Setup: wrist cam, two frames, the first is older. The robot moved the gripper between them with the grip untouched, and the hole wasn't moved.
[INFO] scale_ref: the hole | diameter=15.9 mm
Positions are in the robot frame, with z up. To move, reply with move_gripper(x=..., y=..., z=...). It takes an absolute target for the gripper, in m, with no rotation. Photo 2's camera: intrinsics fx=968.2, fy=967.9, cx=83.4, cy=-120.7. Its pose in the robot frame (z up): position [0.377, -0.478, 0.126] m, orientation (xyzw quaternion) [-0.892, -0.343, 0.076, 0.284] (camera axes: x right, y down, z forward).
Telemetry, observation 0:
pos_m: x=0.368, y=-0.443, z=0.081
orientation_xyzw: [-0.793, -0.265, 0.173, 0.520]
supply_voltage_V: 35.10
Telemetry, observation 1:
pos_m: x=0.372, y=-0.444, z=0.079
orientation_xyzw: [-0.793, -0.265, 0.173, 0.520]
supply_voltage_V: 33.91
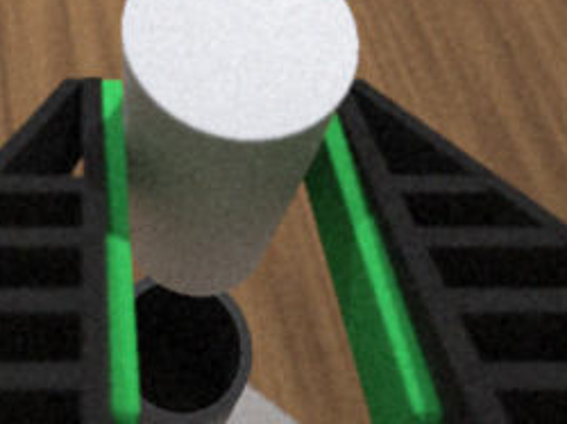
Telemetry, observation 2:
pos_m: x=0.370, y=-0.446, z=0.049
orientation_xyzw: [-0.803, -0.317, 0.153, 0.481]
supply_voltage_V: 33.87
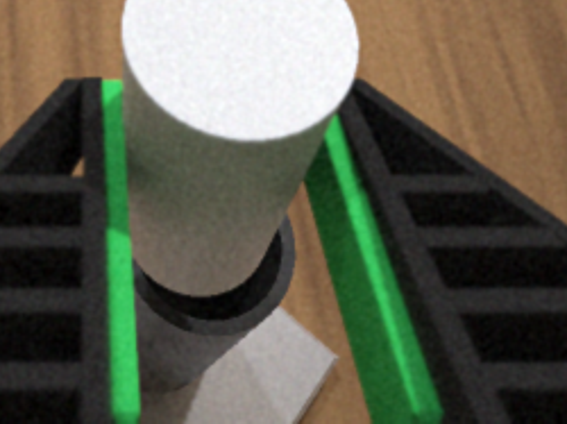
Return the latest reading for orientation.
[-0.803, -0.317, 0.153, 0.481]
